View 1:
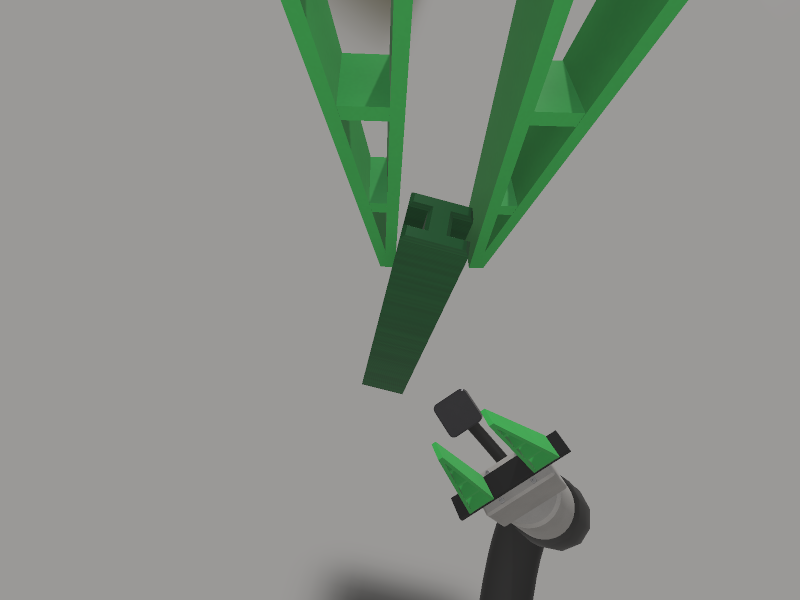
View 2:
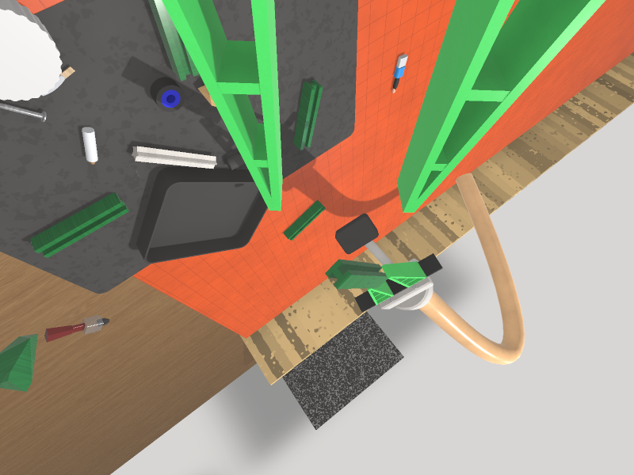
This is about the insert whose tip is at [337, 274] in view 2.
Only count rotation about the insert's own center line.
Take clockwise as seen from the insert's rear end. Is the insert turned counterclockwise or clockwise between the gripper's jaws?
clockwise
